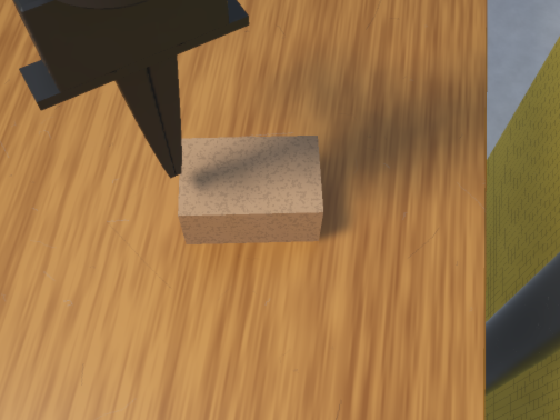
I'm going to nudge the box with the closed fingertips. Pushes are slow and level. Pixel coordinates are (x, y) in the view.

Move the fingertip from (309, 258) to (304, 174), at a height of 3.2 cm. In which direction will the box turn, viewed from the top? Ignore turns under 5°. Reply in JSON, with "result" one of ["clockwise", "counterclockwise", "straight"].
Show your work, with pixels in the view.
In the view, it goes mostly up.
The center of mass is at (251, 190). Projected to the push's height, it's at (250, 179).
The push's line passes right of the center of mass.
Pushing up, right of the center of mass, turns it counterclockwise.
Answer: {"result": "counterclockwise"}
